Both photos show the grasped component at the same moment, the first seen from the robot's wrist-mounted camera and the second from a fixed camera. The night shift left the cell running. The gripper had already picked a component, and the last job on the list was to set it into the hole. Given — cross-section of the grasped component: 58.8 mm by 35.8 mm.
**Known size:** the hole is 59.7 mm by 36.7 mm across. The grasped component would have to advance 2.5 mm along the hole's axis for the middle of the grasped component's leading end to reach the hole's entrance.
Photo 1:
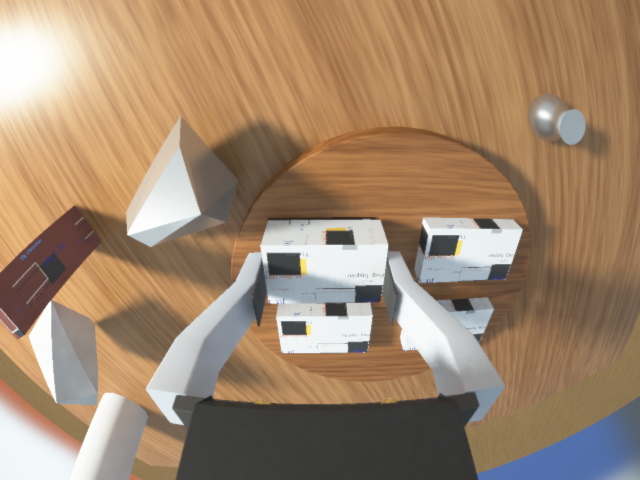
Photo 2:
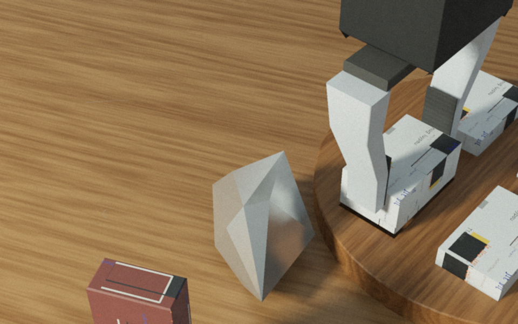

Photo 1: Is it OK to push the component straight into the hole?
Yes. It's lined up and straight, so guide it straight in.
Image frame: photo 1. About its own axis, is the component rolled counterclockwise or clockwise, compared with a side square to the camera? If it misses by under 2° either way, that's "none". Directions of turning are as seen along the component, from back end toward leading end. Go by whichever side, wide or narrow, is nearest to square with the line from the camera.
none
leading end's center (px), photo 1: [324, 248]
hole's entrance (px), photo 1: [323, 246]
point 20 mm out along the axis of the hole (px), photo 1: [323, 267]
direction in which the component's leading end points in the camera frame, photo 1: [-0.01, -0.54, 0.84]
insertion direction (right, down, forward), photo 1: [-0.01, -0.54, 0.84]
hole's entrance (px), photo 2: [397, 191]
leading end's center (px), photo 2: [398, 188]
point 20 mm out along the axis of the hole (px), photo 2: [401, 165]
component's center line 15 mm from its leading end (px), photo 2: [401, 168]
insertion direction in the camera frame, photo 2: [0.00, 0.73, 0.68]
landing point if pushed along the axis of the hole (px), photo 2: [397, 191]
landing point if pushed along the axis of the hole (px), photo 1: [324, 246]
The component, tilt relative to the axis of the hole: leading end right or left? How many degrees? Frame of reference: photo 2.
0°
